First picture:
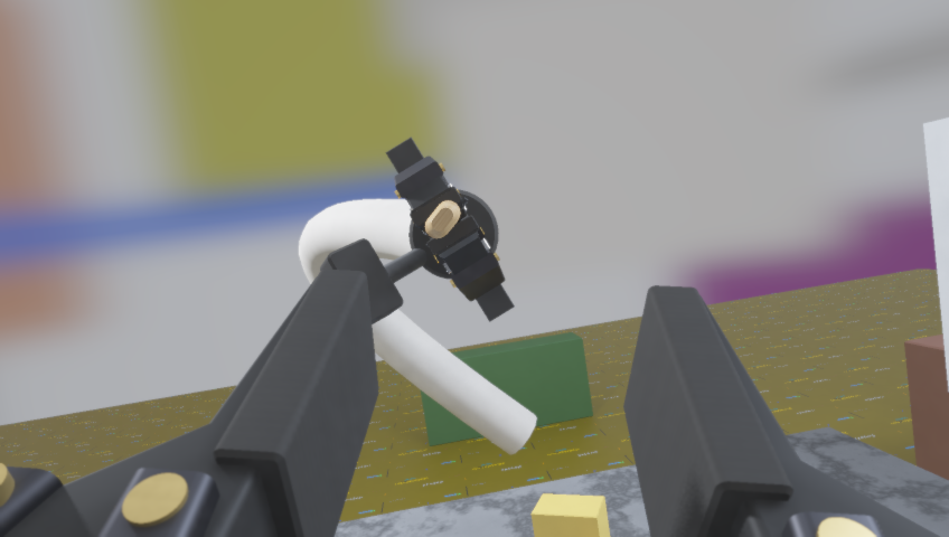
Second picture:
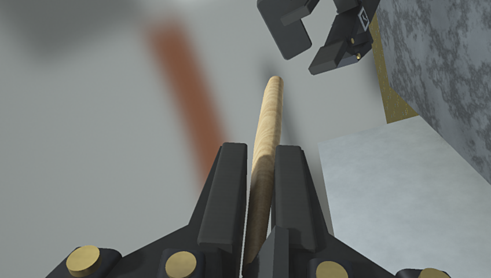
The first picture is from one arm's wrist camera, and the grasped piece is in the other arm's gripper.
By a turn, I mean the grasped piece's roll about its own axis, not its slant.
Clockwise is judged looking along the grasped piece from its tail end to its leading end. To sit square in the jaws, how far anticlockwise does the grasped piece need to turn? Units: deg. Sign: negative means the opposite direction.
20
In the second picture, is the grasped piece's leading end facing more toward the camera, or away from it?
Away
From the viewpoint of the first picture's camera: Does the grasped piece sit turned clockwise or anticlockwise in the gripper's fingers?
Anticlockwise
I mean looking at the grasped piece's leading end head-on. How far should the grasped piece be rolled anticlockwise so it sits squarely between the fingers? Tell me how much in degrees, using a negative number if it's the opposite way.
-20
